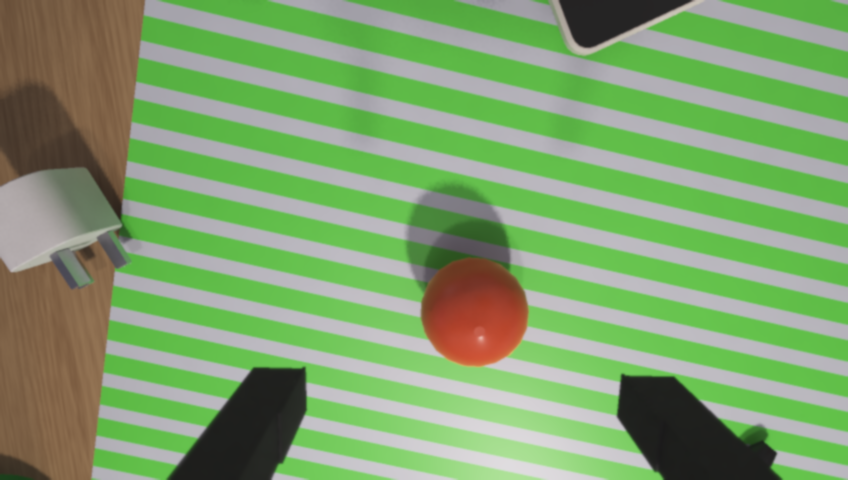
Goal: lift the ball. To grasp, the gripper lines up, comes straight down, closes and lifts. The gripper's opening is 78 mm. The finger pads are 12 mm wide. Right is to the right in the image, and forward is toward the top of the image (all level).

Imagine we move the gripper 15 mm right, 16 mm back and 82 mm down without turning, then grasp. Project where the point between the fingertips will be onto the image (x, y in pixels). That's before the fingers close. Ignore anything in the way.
(484, 329)

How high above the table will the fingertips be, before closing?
46 mm

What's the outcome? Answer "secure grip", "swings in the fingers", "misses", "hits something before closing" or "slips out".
slips out

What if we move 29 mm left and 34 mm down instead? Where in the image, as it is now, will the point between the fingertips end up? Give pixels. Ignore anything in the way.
(362, 338)

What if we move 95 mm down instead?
(447, 285)

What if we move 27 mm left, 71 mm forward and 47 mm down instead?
(370, 111)

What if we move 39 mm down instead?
(454, 333)
